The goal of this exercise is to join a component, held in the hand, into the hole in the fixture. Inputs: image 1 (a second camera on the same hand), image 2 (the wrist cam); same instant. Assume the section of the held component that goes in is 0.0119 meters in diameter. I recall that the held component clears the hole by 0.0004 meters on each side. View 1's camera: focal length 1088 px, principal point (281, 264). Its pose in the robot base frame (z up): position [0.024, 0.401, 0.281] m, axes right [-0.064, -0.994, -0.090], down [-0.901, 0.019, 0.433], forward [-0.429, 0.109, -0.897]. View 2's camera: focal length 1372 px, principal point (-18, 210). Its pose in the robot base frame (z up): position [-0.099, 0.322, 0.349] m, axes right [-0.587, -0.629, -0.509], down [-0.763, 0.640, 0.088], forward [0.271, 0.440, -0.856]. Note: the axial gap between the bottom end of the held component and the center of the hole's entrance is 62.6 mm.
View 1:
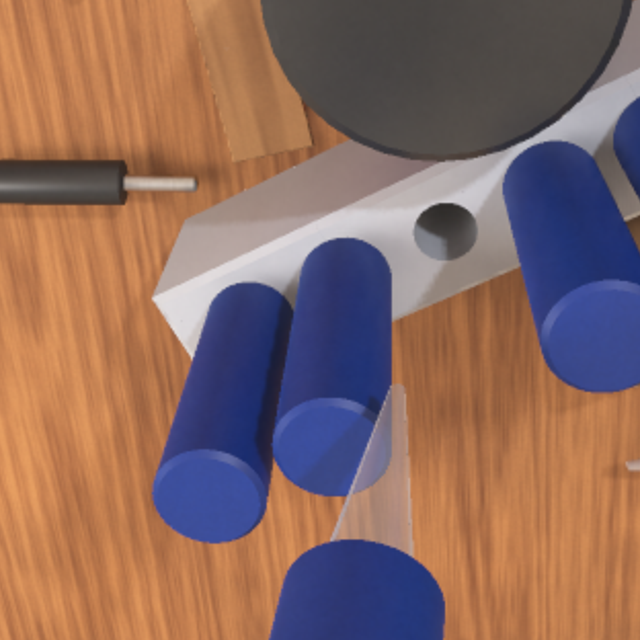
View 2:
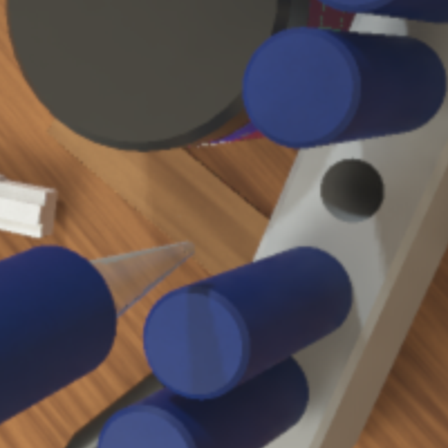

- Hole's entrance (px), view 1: (445, 232)
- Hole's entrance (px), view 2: (352, 190)
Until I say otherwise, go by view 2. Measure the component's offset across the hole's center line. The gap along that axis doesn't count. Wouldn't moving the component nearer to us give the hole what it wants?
Yes
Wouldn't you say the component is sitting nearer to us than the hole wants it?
No
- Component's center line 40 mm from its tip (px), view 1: (365, 585)
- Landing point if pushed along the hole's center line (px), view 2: (307, 213)
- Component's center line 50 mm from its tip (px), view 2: (27, 325)
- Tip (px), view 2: (188, 248)
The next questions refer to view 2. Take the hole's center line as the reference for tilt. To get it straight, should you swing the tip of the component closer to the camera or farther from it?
farther
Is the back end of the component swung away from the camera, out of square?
Yes
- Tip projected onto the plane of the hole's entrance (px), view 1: (395, 222)
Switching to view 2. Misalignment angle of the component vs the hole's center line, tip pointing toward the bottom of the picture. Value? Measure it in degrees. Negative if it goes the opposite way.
-4.4
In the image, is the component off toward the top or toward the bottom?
Bottom
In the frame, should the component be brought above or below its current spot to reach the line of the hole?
Above
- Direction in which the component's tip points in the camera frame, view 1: [0.18, -0.47, 0.86]
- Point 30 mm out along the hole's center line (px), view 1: (453, 301)
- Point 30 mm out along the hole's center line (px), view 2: (305, 203)
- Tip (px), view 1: (397, 390)
